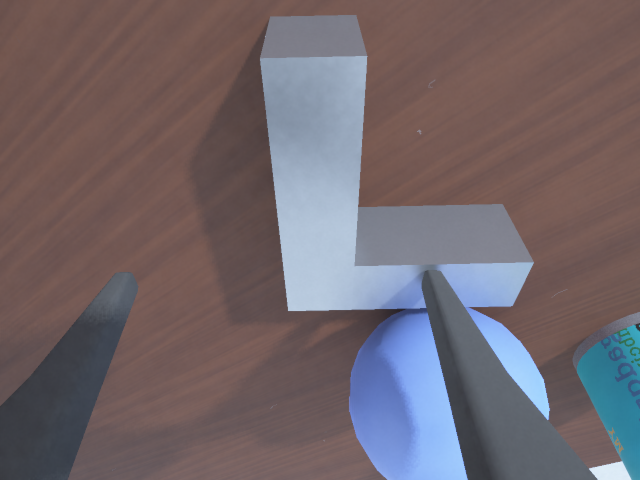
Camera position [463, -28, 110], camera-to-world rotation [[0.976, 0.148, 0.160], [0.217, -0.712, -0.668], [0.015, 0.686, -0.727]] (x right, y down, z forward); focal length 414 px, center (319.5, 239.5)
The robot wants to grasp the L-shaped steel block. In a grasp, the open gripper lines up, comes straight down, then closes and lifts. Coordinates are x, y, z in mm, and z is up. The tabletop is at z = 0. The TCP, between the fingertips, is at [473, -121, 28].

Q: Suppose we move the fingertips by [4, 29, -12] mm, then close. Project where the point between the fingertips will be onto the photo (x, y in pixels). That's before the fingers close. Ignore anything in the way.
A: [311, 181]

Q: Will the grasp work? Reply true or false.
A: true

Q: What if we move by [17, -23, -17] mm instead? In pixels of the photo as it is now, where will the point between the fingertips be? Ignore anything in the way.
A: [318, 289]

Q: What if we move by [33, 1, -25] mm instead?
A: [376, 235]

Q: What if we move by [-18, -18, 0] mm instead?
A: [214, 307]
